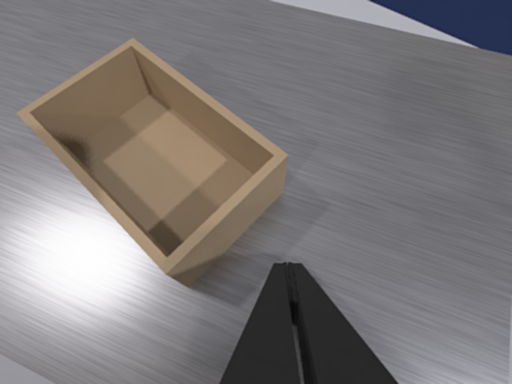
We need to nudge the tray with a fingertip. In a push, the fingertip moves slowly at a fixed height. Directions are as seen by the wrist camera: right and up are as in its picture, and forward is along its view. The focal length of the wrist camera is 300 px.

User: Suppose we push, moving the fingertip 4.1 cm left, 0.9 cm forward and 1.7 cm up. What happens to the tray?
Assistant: It slides, and turns clockwise by about 10° (seen from above).

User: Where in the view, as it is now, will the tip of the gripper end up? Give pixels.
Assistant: (193, 229)

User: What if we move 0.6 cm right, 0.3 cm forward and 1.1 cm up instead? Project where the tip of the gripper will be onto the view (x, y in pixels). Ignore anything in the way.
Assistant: (301, 243)

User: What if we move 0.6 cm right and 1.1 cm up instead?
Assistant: (301, 245)
